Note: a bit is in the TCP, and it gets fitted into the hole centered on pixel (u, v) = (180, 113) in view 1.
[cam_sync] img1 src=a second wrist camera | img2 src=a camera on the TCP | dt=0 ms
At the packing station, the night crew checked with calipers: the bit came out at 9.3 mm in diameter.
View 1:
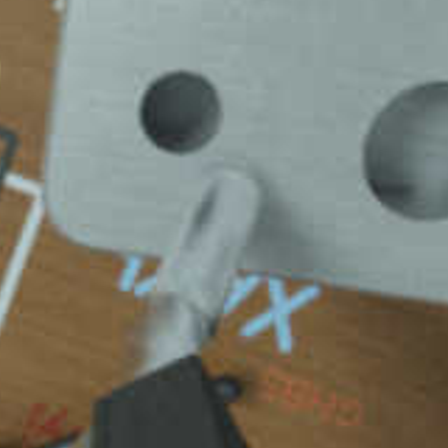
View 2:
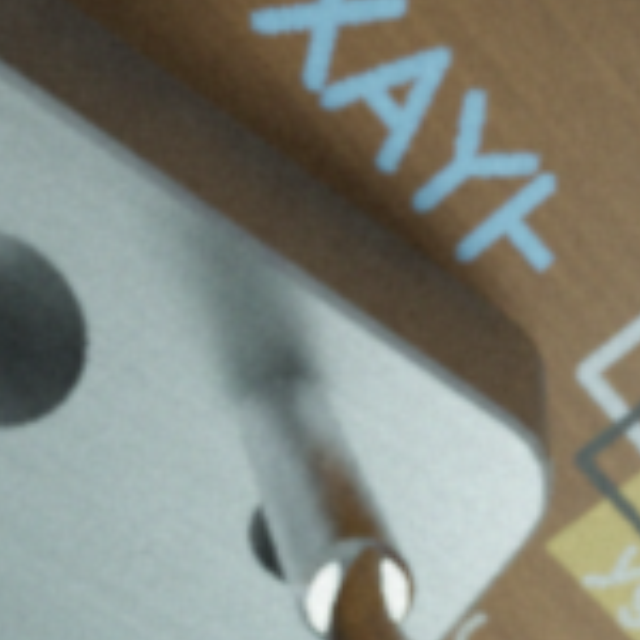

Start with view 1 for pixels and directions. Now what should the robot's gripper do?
Tilt the bit's rear end 13 degrees right and 8 degrees up in the image, pivoting on its leading end. Move the bit 7.4 mm left and 11.7 mm up in the image. Then guide it straight in.
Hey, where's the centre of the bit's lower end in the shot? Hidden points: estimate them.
[230, 197]
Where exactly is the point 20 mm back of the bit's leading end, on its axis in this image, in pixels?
[205, 256]
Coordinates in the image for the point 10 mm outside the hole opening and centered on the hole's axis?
[183, 126]
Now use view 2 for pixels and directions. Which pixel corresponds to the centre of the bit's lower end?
[284, 419]
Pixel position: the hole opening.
[306, 537]
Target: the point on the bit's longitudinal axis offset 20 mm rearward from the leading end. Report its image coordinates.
[318, 502]
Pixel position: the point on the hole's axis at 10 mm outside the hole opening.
[295, 584]
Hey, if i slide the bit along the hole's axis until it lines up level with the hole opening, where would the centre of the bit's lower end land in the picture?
[287, 410]
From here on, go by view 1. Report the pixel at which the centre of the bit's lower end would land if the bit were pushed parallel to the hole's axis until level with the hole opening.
[229, 193]
